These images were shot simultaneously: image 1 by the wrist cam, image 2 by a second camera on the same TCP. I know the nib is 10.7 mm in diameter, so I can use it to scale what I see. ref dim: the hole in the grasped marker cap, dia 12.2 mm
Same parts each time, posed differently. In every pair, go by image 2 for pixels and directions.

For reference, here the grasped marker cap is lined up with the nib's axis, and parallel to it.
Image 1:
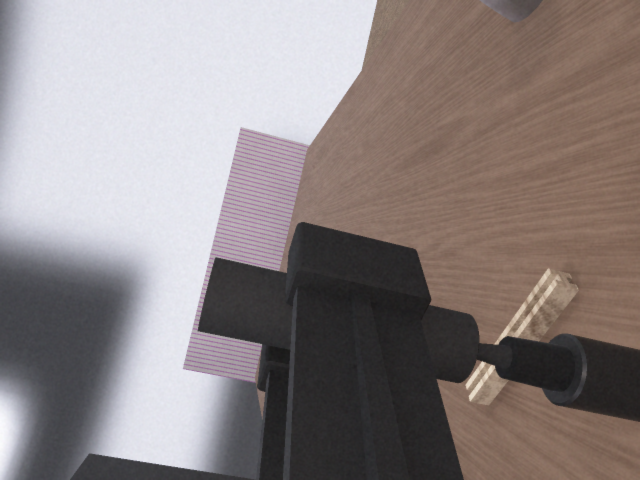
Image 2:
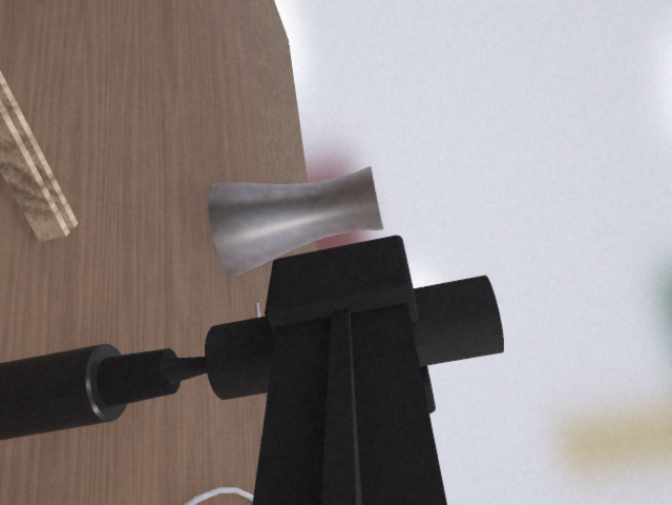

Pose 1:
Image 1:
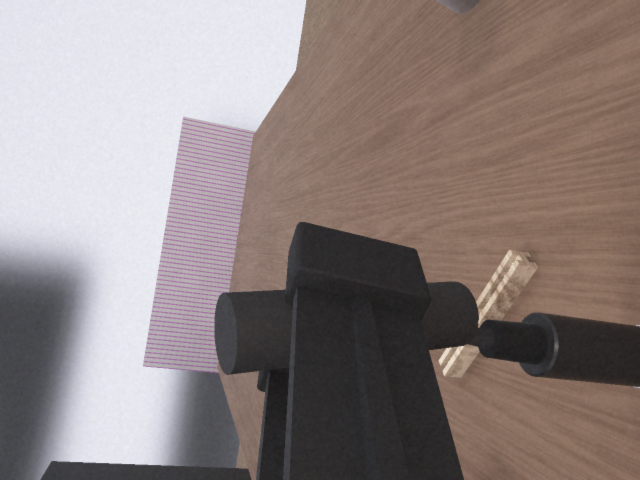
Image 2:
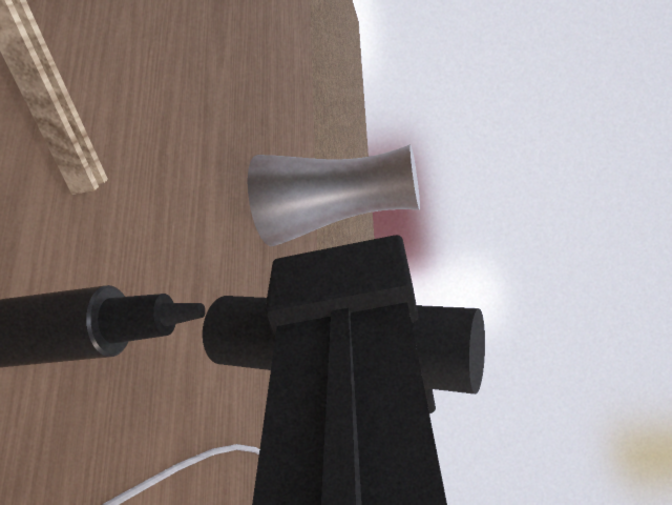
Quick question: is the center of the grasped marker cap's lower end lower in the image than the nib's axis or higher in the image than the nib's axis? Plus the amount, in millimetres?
4.8 mm lower
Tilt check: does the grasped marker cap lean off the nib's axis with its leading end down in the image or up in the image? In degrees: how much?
8° up
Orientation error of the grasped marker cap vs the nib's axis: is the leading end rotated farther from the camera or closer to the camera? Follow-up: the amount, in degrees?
12° farther
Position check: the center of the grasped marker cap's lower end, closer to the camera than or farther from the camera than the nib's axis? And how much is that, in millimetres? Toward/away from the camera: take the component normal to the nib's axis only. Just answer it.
4.2 mm farther
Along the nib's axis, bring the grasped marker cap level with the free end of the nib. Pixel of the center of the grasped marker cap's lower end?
(212, 330)
